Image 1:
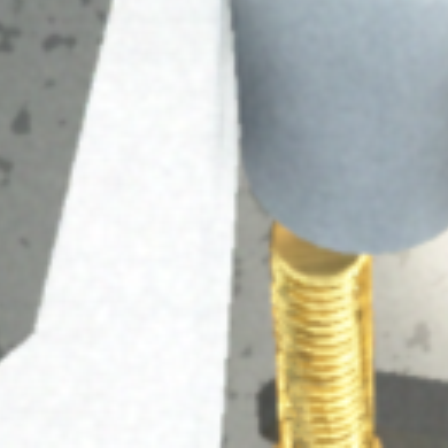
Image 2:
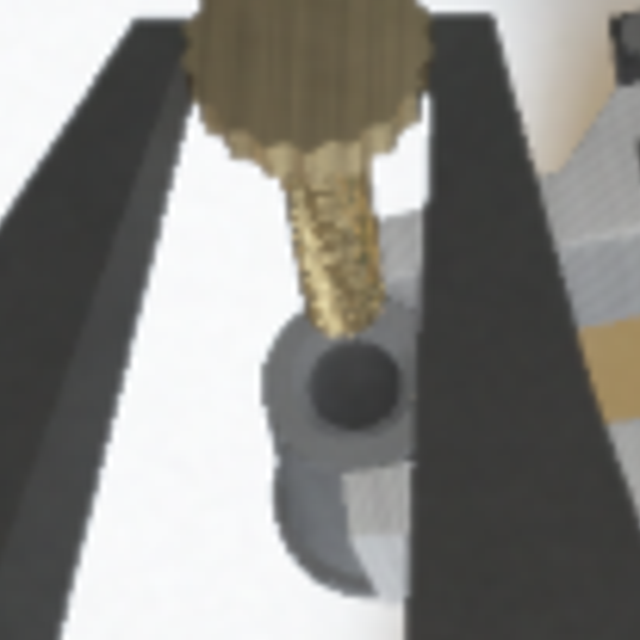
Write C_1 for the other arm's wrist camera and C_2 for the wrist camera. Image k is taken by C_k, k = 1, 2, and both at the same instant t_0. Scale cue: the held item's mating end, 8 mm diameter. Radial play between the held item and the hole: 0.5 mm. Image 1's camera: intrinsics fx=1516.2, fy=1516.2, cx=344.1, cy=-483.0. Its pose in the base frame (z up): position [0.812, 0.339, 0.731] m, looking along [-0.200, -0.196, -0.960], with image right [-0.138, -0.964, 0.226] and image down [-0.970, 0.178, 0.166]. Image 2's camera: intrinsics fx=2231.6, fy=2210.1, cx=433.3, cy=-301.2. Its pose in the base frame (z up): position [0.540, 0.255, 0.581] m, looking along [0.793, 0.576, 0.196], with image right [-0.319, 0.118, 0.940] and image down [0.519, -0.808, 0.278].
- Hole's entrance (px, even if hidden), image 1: (367, 140)
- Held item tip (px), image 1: (320, 233)
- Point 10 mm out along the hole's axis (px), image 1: (368, 226)
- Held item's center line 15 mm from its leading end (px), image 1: (324, 347)
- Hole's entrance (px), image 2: (354, 378)
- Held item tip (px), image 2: (343, 298)
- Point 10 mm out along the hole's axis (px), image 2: (348, 338)
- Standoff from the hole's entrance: 10.9 mm
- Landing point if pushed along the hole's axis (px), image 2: (349, 342)
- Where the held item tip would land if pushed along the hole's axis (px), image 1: (317, 140)
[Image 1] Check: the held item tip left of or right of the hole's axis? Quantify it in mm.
3.6 mm left
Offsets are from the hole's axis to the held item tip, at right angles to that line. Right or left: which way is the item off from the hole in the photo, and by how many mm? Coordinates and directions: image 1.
Left, 3.6 mm
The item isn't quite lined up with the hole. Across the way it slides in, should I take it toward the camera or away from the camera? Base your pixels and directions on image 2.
toward
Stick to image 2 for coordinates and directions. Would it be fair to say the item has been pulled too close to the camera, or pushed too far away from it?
pushed
